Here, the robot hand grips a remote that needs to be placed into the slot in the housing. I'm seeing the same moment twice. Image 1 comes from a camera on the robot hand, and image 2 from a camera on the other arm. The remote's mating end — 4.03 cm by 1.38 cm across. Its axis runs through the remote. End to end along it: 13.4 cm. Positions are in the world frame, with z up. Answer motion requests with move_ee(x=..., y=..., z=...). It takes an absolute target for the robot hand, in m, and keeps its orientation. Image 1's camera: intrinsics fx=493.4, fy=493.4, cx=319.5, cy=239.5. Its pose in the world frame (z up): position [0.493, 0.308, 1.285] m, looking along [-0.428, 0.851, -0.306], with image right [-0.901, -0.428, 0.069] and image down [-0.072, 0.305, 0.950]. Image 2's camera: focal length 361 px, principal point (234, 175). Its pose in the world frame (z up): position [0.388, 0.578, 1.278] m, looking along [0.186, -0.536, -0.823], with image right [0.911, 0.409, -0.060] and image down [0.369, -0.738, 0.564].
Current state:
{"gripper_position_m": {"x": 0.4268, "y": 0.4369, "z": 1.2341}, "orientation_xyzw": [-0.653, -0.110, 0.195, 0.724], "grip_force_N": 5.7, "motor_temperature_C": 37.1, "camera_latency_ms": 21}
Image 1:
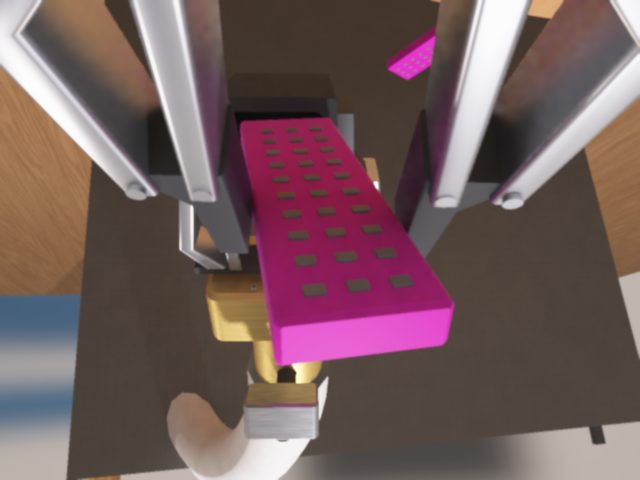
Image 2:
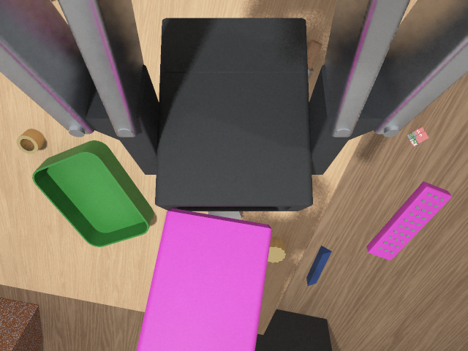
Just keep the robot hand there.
move_ee(x=0.4268, y=0.4369, z=1.2341)
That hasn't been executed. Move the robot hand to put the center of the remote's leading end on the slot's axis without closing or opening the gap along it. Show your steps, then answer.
Now at {"x": 0.4268, "y": 0.4369, "z": 1.2341}
Move by {"x": 0.0049, "y": 0.0021, "z": -0.0004}
x: 0.4268 + 0.0049 = 0.4317
y: 0.4369 + 0.0021 = 0.4390
z: 1.2341 - 0.0004 = 1.2337
=> move_ee(x=0.4317, y=0.4390, z=1.2337)
